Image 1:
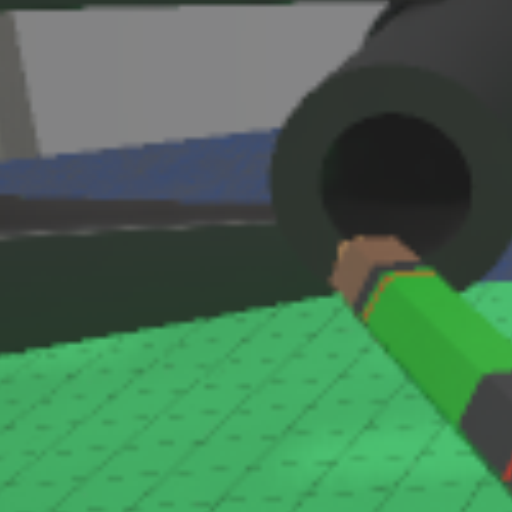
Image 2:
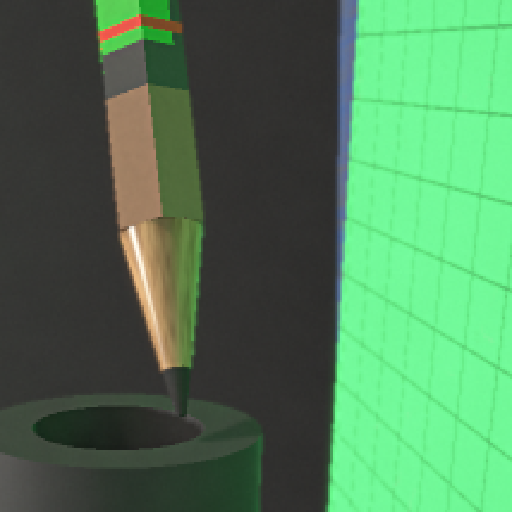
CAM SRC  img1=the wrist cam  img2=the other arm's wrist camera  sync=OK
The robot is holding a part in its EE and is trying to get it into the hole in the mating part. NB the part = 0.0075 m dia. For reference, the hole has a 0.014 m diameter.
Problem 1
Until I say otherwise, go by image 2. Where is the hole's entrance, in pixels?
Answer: (118, 426)
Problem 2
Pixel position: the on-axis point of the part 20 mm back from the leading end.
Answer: (154, 169)
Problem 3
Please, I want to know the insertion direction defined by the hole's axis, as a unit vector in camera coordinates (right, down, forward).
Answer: [0.00, 0.96, 0.29]
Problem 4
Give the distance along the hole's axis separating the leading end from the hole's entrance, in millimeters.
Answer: 2.0
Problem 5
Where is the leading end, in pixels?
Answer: (181, 416)
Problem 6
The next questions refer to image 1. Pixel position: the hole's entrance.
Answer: (395, 187)
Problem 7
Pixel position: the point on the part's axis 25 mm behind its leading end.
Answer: (397, 300)
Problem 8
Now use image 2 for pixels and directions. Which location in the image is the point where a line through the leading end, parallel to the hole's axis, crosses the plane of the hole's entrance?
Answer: (181, 441)
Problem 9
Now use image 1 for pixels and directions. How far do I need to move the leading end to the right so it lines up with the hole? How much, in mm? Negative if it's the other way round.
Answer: 4.7
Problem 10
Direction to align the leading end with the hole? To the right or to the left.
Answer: Right
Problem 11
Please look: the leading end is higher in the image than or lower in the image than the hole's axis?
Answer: Lower
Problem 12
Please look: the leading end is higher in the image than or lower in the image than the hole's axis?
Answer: Lower
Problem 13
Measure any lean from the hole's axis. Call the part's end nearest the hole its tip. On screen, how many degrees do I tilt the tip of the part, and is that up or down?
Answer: 5°, up
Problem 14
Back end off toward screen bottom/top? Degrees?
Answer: Toward screen top, 5°
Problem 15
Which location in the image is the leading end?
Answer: (342, 244)
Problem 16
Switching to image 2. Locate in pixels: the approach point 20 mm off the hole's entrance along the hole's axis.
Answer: (117, 172)
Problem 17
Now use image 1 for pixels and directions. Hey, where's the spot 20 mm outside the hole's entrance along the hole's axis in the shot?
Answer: (341, 253)
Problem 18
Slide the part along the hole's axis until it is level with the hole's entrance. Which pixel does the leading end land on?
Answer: (348, 237)
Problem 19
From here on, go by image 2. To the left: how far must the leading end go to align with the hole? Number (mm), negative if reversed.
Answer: 5.0
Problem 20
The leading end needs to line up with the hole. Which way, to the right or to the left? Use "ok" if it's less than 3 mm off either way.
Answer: Left
